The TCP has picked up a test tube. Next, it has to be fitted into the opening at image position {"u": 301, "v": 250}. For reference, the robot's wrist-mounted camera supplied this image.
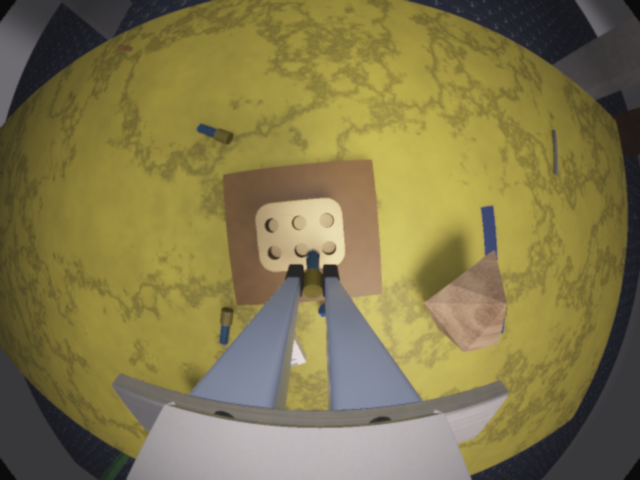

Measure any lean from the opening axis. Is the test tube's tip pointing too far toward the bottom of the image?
No
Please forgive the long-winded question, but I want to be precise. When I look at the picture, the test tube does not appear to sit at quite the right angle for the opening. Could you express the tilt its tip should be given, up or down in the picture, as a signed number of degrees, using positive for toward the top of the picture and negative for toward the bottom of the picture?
-29.7°
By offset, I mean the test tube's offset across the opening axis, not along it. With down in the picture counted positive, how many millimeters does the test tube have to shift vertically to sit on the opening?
-1.6 mm
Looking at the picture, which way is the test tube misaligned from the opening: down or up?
Down
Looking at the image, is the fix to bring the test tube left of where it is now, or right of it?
The fix is to bring it left.
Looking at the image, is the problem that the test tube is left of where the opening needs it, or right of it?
It's right of it.
